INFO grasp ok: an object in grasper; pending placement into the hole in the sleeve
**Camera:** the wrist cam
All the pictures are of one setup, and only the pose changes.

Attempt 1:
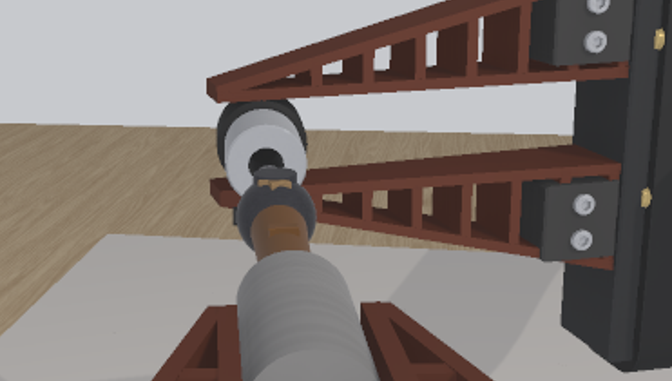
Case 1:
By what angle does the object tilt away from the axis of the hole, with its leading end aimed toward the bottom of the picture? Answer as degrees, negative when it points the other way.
0
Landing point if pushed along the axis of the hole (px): x=265, y=164

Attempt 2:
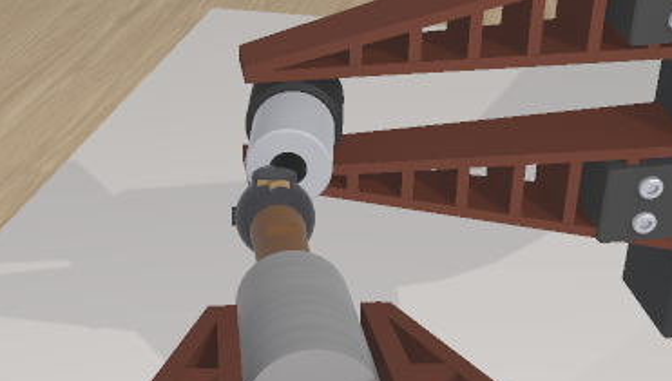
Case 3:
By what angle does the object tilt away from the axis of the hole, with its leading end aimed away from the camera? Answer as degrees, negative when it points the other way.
16
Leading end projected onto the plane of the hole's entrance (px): x=268, y=178
